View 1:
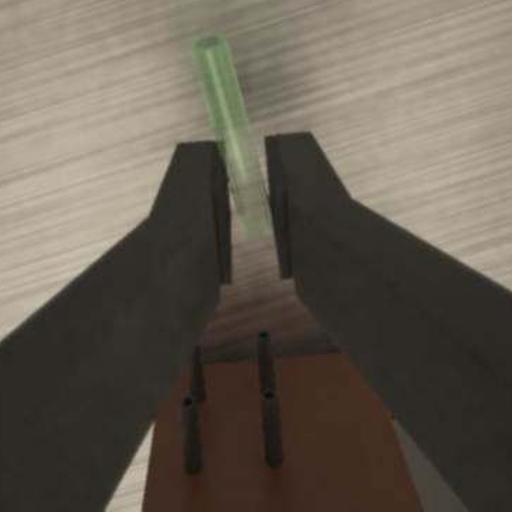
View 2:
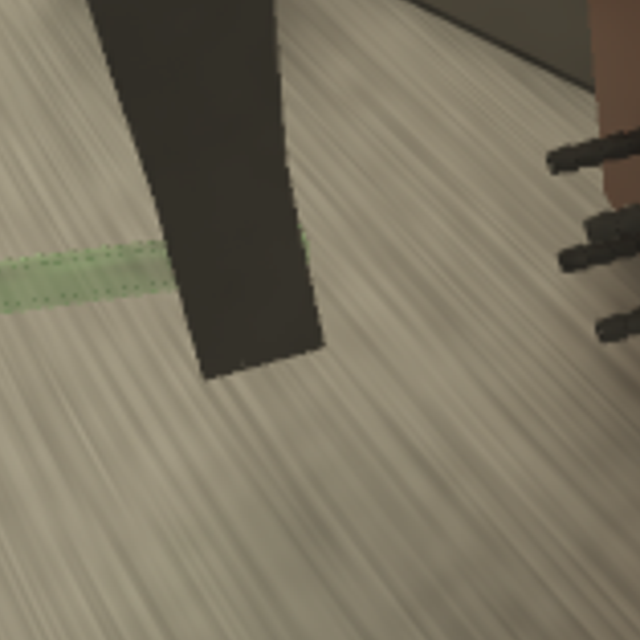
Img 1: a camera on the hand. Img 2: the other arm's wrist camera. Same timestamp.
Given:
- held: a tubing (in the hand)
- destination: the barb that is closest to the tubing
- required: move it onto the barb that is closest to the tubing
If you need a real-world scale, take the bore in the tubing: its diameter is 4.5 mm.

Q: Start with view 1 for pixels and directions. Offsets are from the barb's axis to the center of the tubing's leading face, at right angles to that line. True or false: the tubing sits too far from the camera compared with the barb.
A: True
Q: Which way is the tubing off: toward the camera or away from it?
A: Away from the camera, 3.7 mm.
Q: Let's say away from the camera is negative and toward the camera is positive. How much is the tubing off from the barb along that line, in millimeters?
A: -3.7 mm
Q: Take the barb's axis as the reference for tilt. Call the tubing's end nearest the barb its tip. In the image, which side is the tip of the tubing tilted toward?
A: Right
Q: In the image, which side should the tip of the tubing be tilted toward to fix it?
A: Left
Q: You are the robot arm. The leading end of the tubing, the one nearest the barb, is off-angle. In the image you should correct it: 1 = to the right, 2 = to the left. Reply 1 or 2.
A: 2
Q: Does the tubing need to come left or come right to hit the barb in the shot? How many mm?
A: Left, 0.7 mm
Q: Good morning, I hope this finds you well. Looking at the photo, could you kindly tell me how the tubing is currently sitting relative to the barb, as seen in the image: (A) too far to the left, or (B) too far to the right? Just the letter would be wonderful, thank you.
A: B
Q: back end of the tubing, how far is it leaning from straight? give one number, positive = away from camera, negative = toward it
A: -15°
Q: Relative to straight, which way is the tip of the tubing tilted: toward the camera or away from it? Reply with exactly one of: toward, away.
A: away
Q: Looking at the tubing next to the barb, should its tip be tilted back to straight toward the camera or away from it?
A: Its tip should be tilted back toward the camera.
